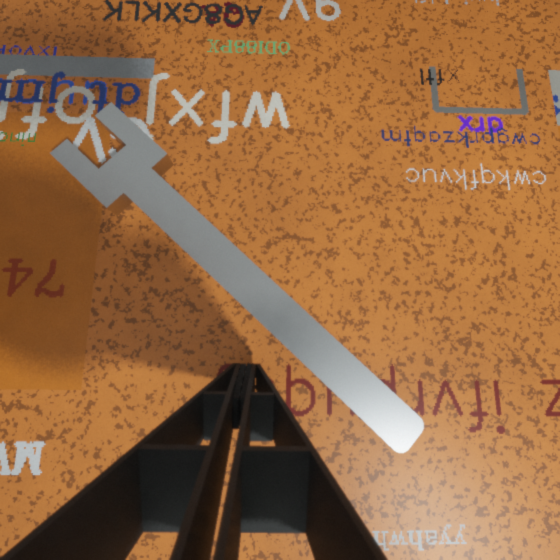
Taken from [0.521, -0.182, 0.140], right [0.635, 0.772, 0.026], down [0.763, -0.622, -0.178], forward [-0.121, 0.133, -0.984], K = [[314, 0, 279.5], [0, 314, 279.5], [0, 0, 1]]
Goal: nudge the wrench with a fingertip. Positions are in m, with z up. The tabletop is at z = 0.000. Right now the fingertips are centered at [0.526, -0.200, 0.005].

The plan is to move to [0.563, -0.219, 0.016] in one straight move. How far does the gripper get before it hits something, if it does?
All the way
